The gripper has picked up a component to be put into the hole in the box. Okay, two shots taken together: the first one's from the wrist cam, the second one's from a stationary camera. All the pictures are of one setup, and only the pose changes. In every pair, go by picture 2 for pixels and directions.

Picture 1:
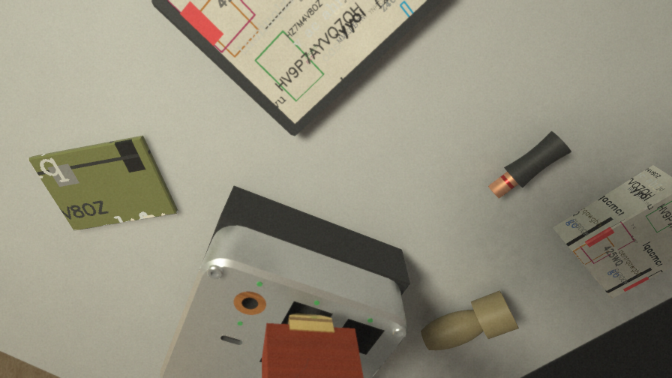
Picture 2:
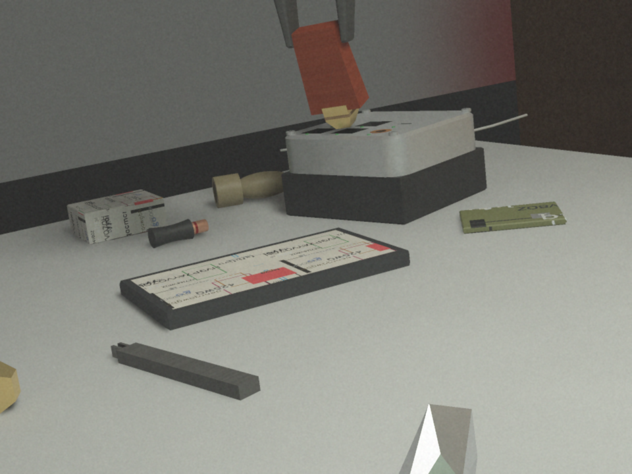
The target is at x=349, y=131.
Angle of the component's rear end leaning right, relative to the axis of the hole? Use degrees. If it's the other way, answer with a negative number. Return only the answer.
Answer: -10
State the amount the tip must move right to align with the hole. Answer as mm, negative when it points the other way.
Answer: 1.4
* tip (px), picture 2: x=346, y=124
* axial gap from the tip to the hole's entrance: 4.0 mm

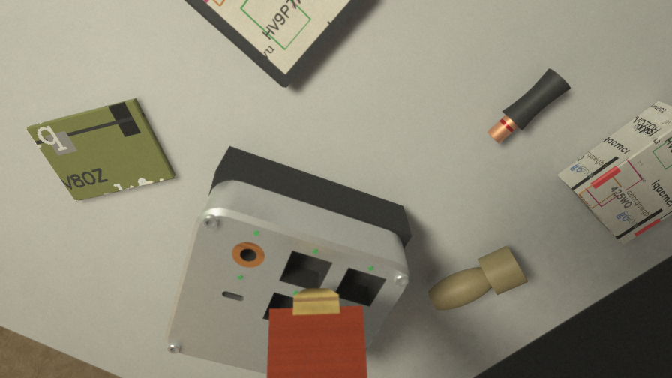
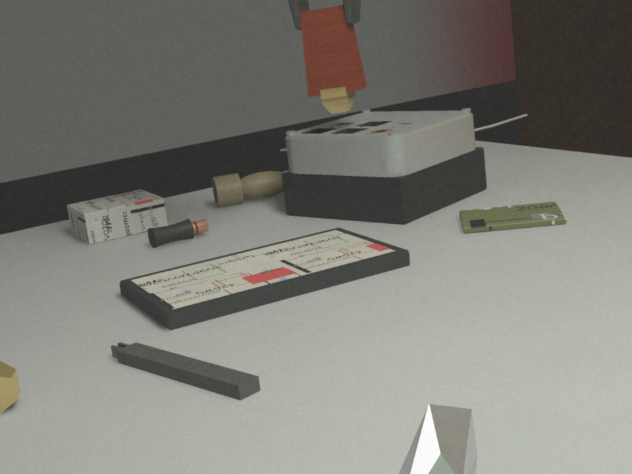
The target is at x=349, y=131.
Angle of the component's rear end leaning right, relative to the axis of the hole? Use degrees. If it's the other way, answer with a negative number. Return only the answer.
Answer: -2
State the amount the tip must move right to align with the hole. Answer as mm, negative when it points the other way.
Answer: 3.5
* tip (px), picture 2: x=340, y=111
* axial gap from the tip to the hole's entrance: 10.7 mm

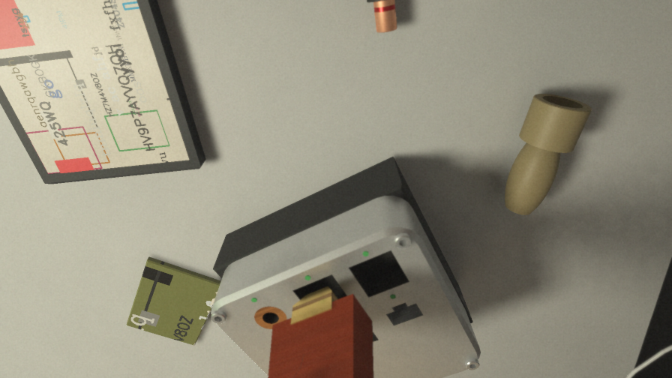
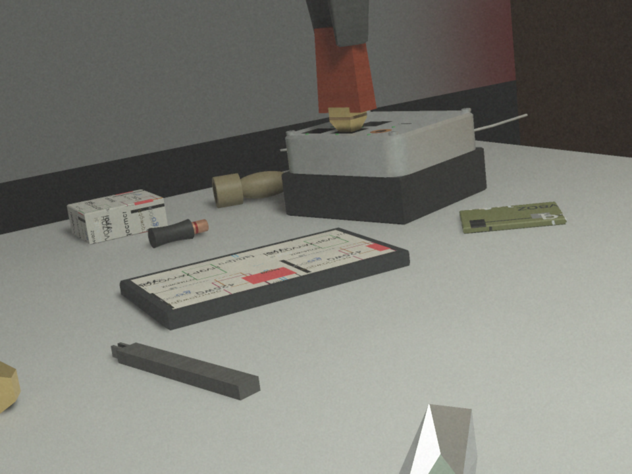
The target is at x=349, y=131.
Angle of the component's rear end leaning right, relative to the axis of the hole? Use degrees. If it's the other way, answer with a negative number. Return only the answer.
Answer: 0
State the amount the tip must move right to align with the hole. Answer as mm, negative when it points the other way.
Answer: -0.3
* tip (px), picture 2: x=349, y=130
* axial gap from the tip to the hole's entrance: 0.2 mm

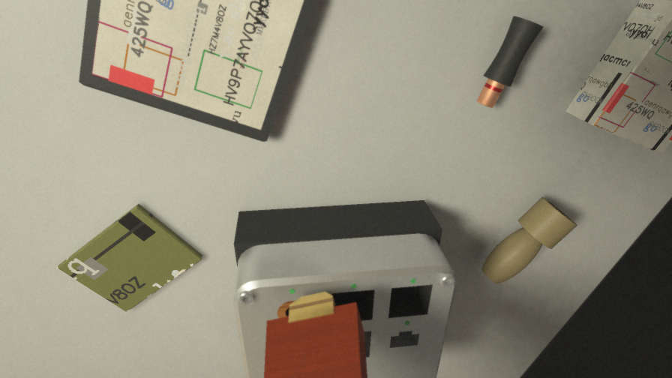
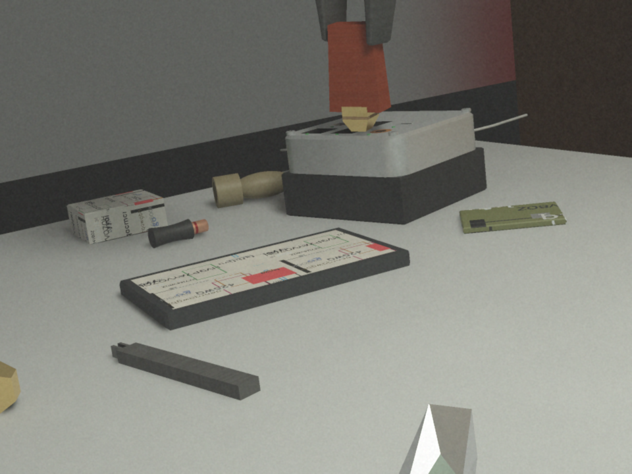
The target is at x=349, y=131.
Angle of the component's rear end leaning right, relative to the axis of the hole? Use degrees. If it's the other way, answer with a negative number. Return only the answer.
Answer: 2
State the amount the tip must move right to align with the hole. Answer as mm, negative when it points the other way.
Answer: -7.0
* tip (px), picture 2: x=361, y=129
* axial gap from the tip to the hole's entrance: 1.9 mm
